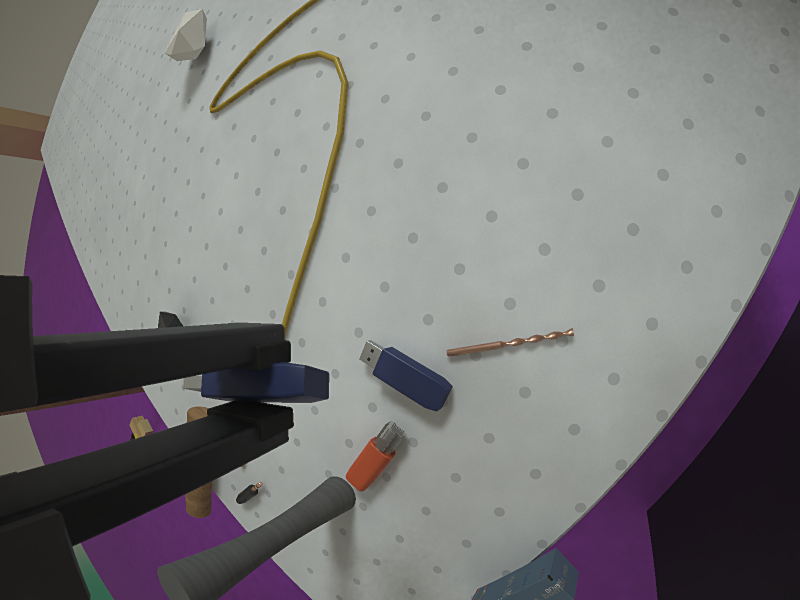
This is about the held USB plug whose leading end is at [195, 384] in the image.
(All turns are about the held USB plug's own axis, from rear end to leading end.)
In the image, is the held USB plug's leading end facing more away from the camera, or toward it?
away
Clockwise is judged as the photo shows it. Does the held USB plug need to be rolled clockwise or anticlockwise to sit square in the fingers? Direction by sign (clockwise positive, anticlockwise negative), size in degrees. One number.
-17.5
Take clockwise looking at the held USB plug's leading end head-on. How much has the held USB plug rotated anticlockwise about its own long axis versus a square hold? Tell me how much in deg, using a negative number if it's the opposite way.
+17.5
